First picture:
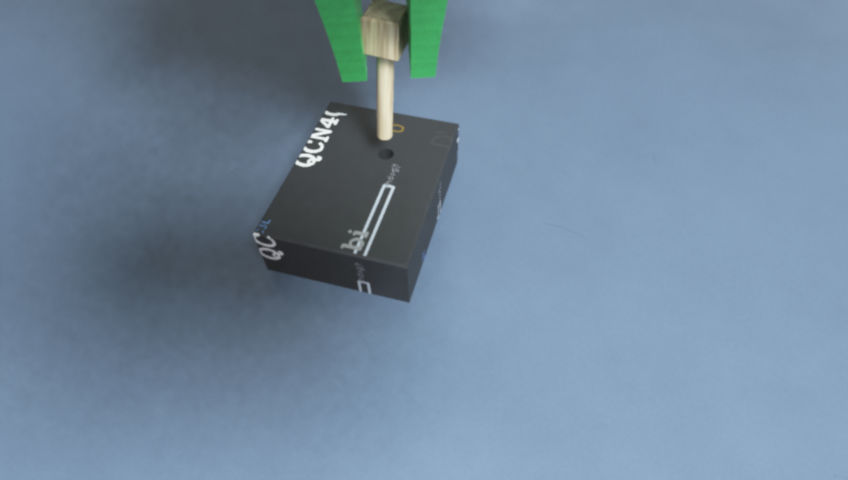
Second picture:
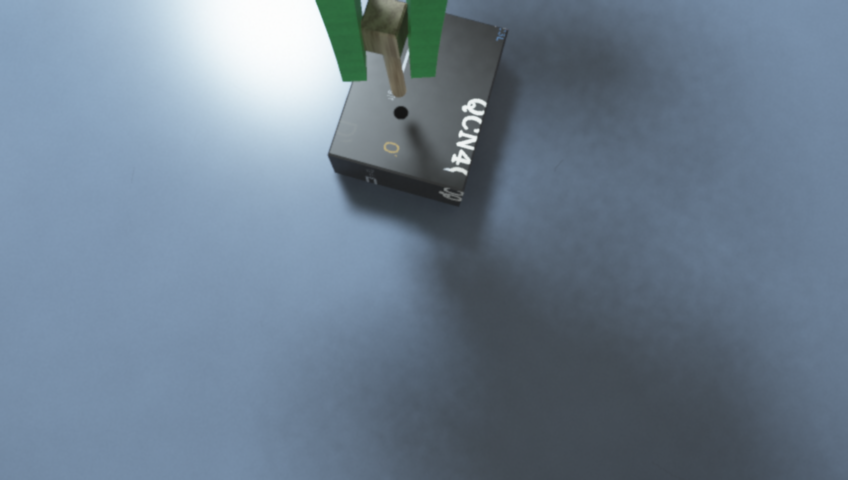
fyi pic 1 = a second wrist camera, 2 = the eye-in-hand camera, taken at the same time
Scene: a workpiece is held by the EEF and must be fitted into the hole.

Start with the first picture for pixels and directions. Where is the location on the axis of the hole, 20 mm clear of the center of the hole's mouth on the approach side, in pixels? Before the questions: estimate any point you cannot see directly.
(380, 97)
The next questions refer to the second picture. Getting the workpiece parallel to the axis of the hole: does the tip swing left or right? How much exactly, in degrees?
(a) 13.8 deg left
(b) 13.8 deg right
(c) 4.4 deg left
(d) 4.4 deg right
c
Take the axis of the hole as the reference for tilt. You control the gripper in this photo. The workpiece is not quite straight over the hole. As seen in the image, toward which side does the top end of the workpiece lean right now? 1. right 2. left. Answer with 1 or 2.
2
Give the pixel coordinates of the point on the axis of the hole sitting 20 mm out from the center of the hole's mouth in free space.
(399, 80)
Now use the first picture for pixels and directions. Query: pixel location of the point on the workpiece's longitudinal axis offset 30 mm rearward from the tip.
(385, 34)
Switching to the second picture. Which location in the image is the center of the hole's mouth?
(400, 112)
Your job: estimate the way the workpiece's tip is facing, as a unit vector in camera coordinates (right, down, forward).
[0.06, 0.19, 0.98]
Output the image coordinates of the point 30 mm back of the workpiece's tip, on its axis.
(385, 30)
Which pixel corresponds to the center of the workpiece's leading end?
(399, 90)
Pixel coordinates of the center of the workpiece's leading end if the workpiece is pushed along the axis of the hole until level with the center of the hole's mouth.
(399, 105)
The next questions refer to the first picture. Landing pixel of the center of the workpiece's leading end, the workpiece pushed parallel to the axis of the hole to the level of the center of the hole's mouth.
(386, 159)
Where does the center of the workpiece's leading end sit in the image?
(384, 134)
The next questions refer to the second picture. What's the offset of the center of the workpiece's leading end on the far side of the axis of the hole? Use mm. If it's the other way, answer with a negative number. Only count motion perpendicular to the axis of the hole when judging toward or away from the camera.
2
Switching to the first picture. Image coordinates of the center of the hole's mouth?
(385, 154)
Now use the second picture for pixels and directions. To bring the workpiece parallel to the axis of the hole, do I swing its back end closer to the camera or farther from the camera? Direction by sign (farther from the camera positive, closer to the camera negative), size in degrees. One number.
0.2
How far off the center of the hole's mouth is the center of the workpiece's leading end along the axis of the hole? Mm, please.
9 mm
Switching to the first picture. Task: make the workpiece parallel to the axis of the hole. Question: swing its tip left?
no
